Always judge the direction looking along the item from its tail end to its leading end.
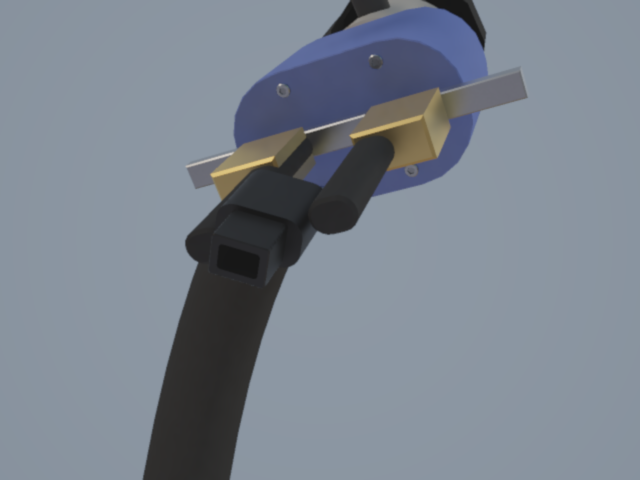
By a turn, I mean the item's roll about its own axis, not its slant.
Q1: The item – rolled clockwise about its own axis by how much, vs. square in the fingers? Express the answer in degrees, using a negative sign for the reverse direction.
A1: -30
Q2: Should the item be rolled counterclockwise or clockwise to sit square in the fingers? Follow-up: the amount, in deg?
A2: 30 degrees clockwise
